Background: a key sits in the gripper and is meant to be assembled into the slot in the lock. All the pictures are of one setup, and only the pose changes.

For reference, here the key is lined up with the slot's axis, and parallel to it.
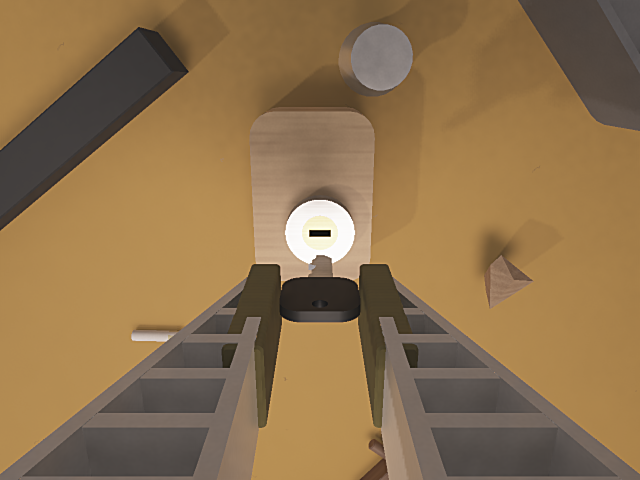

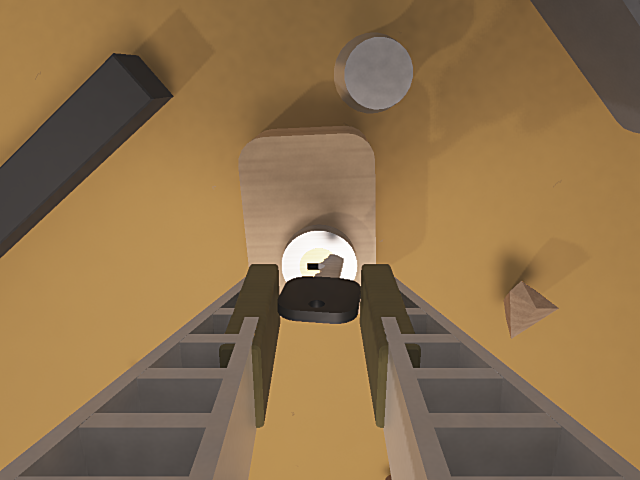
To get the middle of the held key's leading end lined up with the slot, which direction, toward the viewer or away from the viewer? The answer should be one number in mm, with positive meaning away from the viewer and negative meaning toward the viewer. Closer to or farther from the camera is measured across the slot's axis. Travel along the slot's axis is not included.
6

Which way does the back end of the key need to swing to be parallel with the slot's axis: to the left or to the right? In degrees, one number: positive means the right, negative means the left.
6.6

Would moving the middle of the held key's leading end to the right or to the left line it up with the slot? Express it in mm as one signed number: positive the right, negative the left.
-4

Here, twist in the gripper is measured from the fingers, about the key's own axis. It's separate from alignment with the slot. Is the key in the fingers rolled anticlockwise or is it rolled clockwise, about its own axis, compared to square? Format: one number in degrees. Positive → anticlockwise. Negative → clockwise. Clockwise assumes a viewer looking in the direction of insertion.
0.0

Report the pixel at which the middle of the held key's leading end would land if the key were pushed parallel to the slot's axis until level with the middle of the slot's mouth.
(333, 249)

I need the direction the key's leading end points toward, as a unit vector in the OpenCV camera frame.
[0.14, -0.33, 0.93]

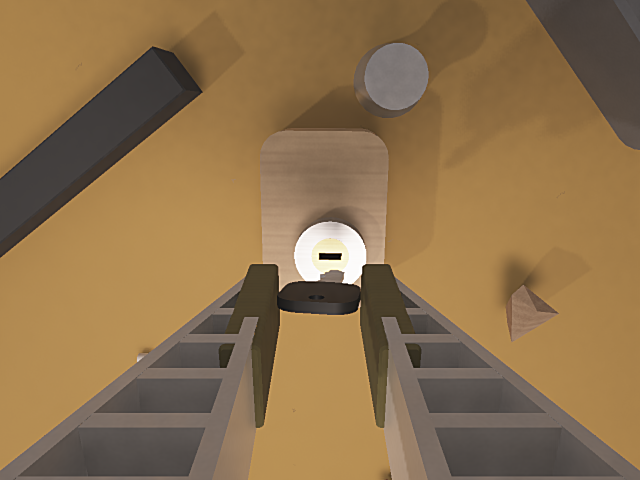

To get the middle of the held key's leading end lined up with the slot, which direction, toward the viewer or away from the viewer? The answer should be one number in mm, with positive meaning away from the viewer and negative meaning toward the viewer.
0

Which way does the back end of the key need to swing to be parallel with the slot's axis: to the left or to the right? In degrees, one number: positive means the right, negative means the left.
6.4

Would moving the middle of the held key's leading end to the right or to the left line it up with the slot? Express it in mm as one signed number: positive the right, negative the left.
-2

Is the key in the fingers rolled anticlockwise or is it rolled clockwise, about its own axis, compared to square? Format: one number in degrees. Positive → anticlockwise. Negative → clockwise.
-0.8

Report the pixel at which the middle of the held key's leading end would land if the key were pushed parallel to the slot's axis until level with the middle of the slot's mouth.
(335, 257)

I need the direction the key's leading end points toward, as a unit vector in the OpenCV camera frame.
[0.16, -0.15, 0.98]

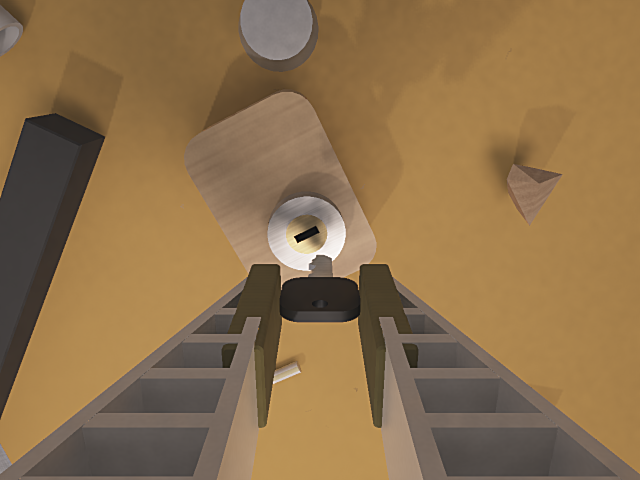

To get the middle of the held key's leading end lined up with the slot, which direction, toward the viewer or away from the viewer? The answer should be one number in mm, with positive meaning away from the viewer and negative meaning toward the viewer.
-6

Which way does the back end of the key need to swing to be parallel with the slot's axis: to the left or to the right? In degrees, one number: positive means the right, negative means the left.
3.3

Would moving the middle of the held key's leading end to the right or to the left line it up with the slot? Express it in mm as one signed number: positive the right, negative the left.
-3

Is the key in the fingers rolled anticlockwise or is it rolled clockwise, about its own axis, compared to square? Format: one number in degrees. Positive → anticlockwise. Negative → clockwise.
0.0

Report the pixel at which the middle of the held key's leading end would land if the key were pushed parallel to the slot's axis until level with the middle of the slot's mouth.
(319, 251)

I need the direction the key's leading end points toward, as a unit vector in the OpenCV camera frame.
[0.00, -0.33, 0.94]

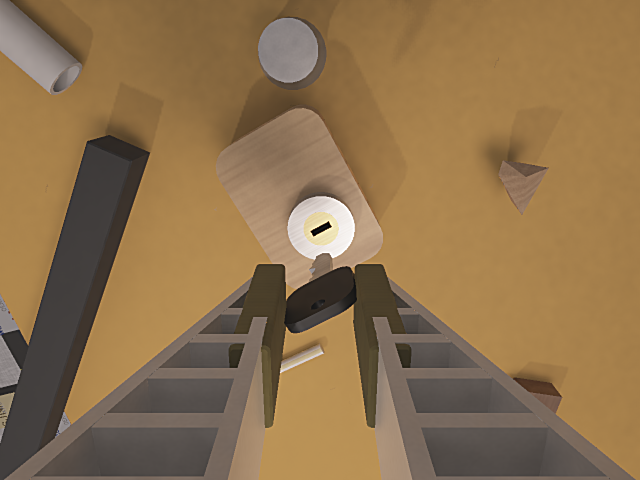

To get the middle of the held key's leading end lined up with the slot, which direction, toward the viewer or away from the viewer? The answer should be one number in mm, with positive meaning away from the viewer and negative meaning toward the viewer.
0

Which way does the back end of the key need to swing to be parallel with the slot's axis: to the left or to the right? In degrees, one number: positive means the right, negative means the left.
0.1

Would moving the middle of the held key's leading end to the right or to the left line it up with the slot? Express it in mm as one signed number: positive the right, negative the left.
0

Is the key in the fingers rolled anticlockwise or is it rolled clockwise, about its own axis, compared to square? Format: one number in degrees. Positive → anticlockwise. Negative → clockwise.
29.1

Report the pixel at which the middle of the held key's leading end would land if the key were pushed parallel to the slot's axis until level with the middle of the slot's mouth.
(320, 229)

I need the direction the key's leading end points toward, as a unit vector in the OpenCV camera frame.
[0.00, -0.33, 0.94]

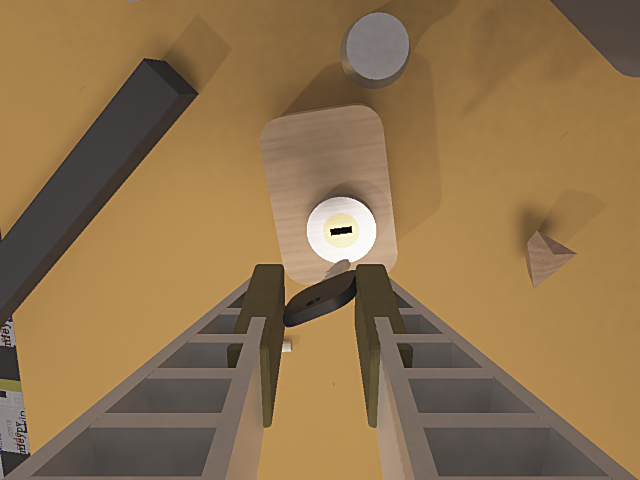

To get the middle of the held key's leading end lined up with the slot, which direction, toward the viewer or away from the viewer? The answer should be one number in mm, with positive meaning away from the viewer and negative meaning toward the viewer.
-3

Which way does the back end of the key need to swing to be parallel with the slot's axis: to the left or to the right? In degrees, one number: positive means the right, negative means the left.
8.6

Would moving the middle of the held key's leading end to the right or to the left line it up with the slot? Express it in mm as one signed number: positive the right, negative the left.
-1

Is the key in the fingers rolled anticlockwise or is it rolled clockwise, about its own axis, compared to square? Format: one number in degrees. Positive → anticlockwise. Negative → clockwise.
27.3

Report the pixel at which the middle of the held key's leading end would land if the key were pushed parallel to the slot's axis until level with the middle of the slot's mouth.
(343, 239)

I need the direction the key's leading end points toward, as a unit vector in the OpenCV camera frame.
[0.22, -0.26, 0.94]

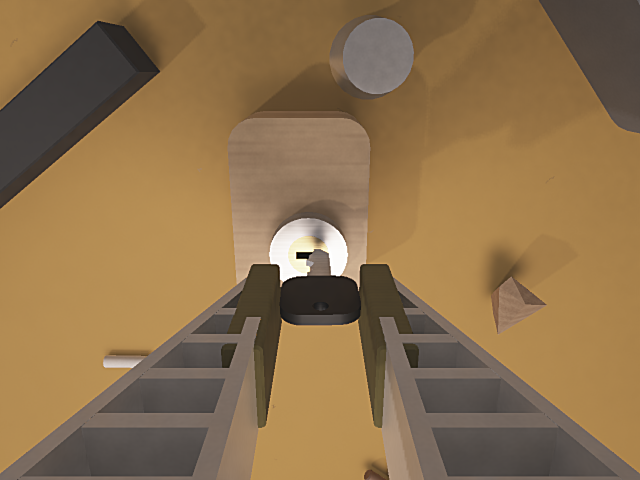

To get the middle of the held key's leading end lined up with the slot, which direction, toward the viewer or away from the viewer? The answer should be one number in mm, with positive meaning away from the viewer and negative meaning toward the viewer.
2

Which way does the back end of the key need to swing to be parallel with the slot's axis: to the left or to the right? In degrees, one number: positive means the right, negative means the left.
-1.4

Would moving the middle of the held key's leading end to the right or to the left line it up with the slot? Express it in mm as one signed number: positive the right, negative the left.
-3

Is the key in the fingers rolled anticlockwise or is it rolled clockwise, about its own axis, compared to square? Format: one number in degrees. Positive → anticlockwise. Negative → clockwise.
-0.1

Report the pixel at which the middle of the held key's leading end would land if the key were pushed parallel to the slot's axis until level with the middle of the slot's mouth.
(317, 248)

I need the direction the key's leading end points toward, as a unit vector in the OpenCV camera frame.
[-0.03, -0.39, 0.92]

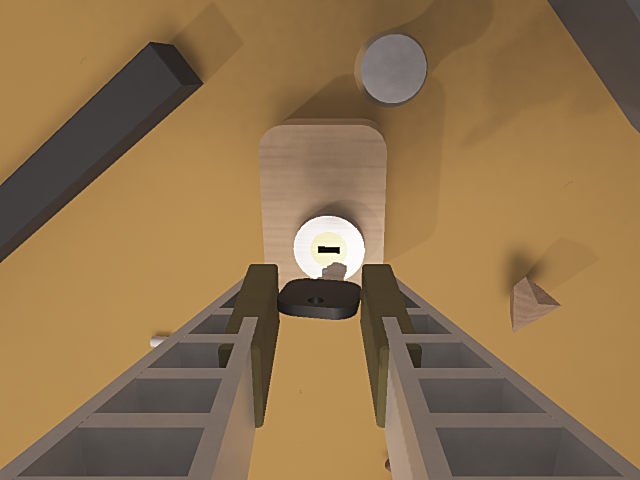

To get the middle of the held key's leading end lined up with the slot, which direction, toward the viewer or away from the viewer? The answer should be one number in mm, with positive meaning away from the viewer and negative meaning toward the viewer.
2

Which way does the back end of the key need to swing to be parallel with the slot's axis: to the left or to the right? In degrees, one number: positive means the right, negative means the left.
5.5

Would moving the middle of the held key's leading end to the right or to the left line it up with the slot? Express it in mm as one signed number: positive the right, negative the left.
-4

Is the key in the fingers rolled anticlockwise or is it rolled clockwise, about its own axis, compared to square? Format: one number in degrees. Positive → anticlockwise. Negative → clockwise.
-0.8

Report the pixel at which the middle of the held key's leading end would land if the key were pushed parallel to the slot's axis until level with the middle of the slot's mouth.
(340, 246)

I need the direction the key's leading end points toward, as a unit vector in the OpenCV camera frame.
[0.18, -0.24, 0.95]
